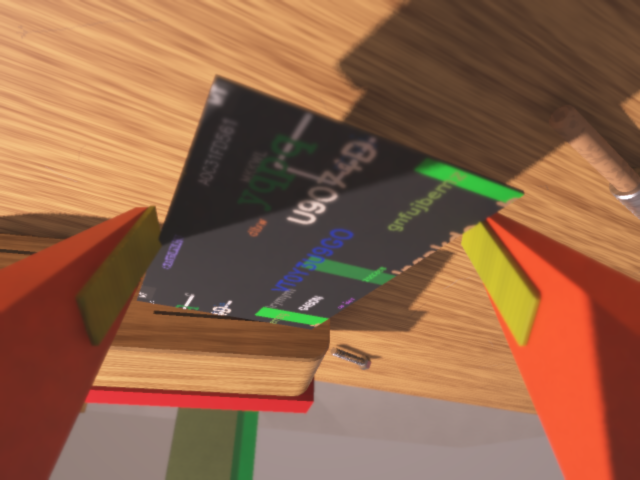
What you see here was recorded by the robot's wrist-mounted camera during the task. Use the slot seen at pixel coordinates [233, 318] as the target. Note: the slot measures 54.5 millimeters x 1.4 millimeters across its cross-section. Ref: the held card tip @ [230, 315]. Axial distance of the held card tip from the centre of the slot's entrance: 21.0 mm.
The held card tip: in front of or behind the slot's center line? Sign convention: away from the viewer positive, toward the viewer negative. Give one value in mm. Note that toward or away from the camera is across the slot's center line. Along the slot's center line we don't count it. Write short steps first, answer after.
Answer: Leading end at [230, 315], slot at [233, 318]
Gap along the axis ≈ 21.0 mm
Pushed straight in, it lands at [232, 338]
Its miss has a component of 20.0 px toward the viewer
Scale that way ≈ 2.73 px/mm
Offset = 20.0 / 2.73 = 7.3 mm
Answer: -7.3
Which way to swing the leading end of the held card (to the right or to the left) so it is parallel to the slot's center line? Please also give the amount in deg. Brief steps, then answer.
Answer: Leading end at [230, 315]
50 mm back along its center line: [297, 245]
If it were straight, that would be at [225, 224]
The difference has a component of 70.5 px to the right
At about 4.78 px/mm, that's 70.5 / 4.78 = 14.7 mm
Its tail end leans asin(14.7 / 50) = 17° that way, so its leading end points to the left
Answer: right, 17°
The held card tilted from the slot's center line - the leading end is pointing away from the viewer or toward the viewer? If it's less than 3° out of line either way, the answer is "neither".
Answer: away
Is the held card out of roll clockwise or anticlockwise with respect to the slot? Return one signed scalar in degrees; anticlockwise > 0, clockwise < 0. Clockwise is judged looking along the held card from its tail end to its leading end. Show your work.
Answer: Across its leading end, its midline runs from [142, 300] to [307, 327]
Matched to the slot, that would run from [142, 298] to [307, 329]
So it's rolled about 1° anticlockwise
Answer: 1
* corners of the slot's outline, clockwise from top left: [156, 310], [307, 321], [306, 325], [155, 314]
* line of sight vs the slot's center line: 22°
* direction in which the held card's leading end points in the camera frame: [-0.44, 0.43, 0.78]
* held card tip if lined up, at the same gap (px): [231, 292]
